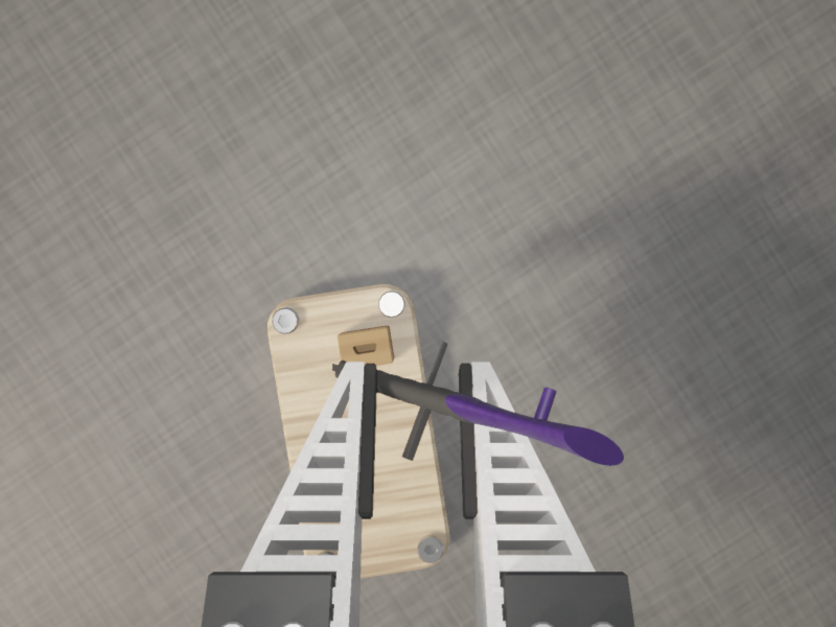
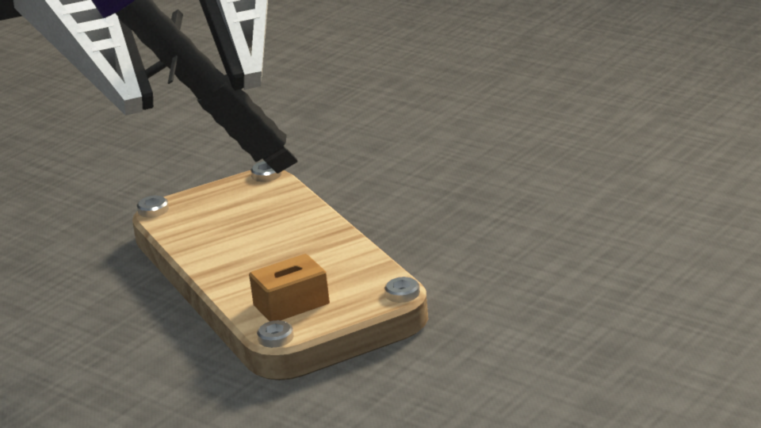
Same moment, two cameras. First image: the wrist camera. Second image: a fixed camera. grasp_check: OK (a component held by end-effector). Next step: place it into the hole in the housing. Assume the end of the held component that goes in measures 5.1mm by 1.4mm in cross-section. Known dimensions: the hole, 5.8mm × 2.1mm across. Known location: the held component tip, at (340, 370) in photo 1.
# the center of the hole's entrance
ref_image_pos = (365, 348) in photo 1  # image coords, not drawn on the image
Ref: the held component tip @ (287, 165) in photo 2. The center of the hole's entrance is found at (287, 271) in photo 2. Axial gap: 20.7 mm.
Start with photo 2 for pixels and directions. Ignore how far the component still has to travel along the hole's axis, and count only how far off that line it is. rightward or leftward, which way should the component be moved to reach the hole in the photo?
leftward

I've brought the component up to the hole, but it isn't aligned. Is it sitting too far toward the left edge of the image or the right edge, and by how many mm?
The right edge, 3 mm

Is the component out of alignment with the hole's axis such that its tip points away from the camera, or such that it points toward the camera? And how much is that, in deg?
Away, 6.3°

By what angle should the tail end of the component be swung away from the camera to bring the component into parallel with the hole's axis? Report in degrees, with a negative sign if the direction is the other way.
+6.3

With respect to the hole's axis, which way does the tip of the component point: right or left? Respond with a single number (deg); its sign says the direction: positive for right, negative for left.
+32.4

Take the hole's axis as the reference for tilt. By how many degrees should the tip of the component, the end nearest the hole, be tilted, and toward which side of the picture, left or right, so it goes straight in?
32.4° to the left
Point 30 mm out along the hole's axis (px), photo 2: (268, 131)
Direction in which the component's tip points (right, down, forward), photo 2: [0.60, 0.63, 0.50]

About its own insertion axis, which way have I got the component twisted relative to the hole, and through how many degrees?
Clockwise, through 33.1 degrees.

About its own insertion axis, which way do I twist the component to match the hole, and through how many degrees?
Counterclockwise, through 33.1 degrees.
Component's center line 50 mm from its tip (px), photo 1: (493, 416)
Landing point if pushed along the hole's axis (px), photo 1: (351, 359)

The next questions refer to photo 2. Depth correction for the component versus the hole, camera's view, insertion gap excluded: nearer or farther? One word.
nearer
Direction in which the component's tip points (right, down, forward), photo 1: [-0.55, -0.06, 0.84]
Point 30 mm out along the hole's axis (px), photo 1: (352, 362)
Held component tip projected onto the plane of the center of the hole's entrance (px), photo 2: (300, 260)

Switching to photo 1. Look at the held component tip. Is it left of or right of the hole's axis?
Left

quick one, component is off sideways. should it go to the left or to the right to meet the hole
to the right

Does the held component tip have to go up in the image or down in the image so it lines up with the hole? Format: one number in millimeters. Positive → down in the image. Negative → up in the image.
-3

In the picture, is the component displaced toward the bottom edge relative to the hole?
Yes
